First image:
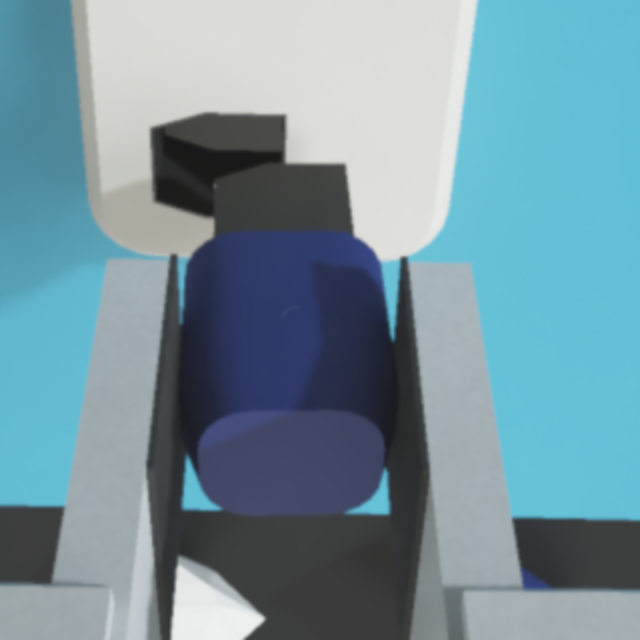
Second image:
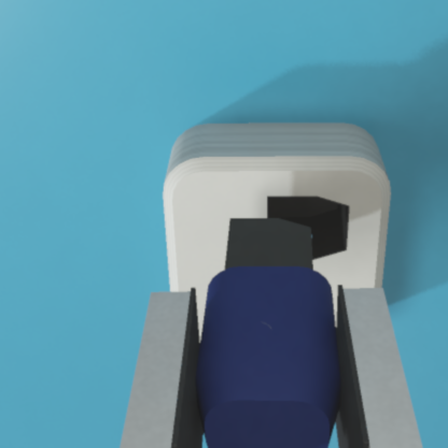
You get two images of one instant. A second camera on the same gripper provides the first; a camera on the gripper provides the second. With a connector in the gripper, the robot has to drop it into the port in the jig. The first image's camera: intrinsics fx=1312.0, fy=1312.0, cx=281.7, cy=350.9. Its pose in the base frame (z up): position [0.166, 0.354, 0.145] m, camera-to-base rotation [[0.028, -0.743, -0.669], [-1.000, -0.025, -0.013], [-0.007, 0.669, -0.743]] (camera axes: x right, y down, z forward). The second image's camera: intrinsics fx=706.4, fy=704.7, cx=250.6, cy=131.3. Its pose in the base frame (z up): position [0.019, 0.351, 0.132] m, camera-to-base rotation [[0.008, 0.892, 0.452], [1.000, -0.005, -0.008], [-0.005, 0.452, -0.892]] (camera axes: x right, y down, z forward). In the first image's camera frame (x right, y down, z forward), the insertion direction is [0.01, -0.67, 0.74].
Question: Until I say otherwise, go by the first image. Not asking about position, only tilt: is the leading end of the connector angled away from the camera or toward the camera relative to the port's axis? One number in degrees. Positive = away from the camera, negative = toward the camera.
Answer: 2
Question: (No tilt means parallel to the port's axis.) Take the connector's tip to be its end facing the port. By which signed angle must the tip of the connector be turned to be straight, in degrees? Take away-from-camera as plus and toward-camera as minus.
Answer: -2°
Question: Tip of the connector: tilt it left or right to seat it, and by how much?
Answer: Right by 2°
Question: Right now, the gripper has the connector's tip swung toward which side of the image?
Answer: Left
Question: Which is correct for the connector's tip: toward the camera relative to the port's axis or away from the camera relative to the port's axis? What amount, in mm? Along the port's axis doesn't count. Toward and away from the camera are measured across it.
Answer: away, 0.7 mm
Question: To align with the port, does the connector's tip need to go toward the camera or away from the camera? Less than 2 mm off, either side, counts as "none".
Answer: none
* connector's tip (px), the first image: (279, 213)
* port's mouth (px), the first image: (218, 167)
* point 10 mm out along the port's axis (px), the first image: (214, 224)
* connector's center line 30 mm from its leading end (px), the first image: (289, 417)
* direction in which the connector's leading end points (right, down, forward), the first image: [-0.03, -0.64, 0.76]
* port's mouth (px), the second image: (307, 228)
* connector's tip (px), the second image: (270, 247)
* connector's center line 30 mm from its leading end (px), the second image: (267, 396)
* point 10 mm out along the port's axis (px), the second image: (311, 264)
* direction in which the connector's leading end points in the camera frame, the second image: [0.04, -0.48, 0.88]
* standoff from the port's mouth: 6.6 mm
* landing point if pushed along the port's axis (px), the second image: (270, 224)
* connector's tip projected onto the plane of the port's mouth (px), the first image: (280, 176)
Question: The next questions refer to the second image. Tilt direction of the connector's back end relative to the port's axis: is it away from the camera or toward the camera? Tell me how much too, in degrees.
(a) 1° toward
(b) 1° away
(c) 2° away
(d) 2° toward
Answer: c
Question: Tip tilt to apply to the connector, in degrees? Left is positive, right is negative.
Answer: +2°
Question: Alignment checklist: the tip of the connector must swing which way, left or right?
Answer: left
